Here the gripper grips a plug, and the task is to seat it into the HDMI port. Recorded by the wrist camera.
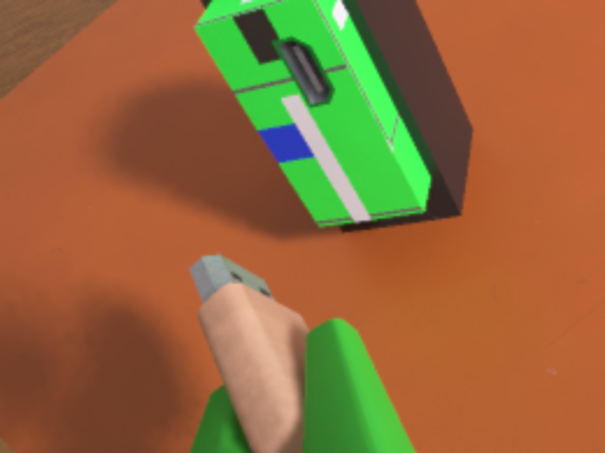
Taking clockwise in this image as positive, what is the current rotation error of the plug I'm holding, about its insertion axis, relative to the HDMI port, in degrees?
-15°

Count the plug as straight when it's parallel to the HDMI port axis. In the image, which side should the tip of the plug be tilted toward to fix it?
Right

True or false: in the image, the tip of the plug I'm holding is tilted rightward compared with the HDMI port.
False

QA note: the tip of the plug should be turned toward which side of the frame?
Right

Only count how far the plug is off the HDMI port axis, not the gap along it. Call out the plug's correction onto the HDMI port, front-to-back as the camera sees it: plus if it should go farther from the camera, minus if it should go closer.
-4.9 mm

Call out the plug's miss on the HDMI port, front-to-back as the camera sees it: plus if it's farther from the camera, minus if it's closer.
+4.9 mm

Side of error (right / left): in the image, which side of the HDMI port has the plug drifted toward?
Right

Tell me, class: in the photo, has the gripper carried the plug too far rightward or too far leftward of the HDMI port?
It has carried it too far rightward.

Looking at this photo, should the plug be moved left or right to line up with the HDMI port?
It should be moved left.

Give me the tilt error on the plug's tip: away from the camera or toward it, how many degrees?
Away from the camera, 24°

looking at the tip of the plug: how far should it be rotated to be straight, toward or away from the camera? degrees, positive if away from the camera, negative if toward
-24°
